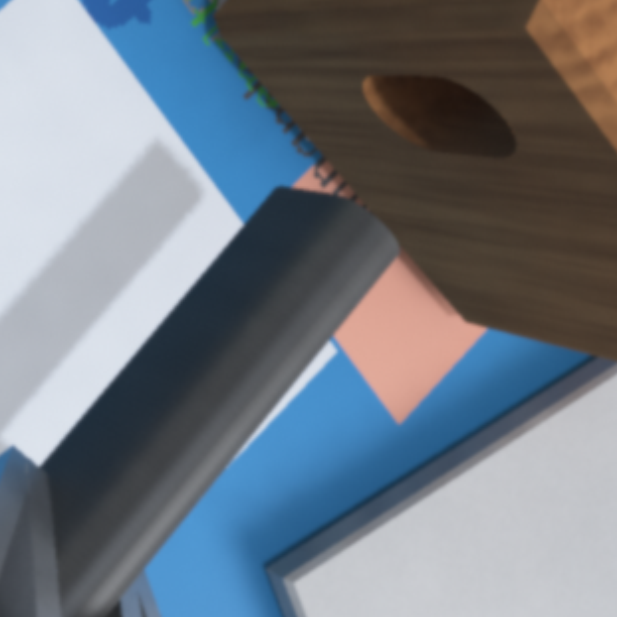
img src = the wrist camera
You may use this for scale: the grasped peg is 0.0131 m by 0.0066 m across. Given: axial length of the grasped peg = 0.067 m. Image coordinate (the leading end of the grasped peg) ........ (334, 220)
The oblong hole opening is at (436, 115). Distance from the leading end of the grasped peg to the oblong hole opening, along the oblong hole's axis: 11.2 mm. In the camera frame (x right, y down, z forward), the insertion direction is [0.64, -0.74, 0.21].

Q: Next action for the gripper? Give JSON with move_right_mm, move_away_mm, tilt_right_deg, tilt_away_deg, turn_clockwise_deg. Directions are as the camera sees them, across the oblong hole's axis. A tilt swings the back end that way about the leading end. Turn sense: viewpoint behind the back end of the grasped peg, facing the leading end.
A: {"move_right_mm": 0.9, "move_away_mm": -0.1, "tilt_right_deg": 0, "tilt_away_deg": 0, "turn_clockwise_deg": 0}

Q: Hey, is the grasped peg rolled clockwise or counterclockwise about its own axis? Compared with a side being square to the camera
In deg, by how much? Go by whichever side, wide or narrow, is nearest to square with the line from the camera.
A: clockwise, 30°
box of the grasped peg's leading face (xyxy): [274, 185, 399, 256]
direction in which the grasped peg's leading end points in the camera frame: [0.65, -0.73, 0.21]
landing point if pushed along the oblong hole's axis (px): (425, 108)
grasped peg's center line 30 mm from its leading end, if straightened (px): (65, 547)
